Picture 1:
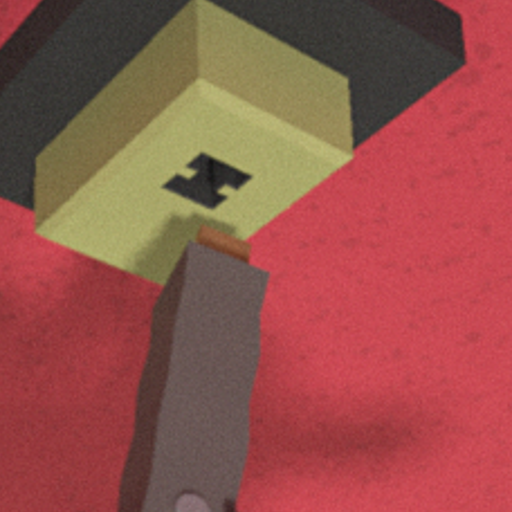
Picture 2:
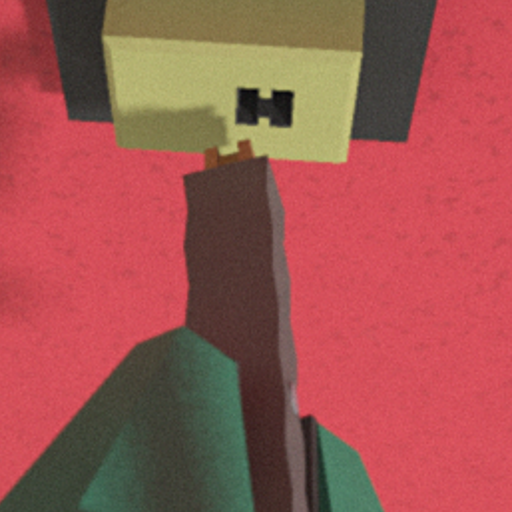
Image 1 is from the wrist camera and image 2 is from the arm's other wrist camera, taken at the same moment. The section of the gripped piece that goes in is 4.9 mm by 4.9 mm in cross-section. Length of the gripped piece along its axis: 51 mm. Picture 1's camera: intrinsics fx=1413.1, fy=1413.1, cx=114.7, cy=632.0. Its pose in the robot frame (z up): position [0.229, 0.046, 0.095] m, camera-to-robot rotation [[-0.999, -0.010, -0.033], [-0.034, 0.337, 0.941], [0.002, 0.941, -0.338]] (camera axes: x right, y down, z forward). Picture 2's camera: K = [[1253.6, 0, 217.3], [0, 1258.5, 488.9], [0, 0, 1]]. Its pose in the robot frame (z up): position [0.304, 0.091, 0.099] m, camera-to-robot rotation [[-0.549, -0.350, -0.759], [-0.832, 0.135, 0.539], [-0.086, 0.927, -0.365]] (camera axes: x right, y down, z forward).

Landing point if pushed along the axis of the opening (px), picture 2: [236, 126]
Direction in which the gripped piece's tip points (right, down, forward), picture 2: [-0.03, -0.80, 0.59]
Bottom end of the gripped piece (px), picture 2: [233, 161]
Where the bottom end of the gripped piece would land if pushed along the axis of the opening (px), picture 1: [215, 210]
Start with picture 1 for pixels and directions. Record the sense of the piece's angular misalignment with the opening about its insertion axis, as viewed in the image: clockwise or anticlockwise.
anticlockwise
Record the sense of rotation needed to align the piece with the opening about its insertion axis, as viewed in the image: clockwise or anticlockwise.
clockwise
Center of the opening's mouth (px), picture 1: [207, 182]
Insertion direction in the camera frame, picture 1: [0.00, -0.94, 0.34]
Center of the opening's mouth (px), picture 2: [264, 108]
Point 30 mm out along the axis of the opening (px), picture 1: [215, 486]
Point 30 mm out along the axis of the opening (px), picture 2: [241, 369]
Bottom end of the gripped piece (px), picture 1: [216, 251]
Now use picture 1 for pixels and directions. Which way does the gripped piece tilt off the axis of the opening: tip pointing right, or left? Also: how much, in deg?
7.3 deg right
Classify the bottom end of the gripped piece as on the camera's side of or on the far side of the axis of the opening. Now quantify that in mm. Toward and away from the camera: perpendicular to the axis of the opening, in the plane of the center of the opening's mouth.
4 mm to the far side
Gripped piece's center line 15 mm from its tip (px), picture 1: [197, 370]
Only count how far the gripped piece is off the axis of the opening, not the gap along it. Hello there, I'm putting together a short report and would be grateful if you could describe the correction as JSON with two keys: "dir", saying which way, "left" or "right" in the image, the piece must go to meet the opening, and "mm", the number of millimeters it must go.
{"dir": "left", "mm": 1}
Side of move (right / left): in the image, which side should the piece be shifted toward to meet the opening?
Left
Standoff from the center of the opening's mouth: 4 mm
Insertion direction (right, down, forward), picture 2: [0.09, -0.93, 0.37]
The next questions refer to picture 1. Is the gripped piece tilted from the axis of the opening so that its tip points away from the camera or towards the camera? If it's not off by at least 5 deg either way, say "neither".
Away
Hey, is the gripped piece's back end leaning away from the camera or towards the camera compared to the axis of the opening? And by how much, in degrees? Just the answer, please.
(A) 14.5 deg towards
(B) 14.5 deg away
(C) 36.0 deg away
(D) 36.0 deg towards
A
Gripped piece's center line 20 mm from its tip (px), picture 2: [239, 299]
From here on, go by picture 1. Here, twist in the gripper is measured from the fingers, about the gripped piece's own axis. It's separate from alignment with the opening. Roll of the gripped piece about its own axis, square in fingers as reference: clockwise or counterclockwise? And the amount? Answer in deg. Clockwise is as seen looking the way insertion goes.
21.7 deg clockwise
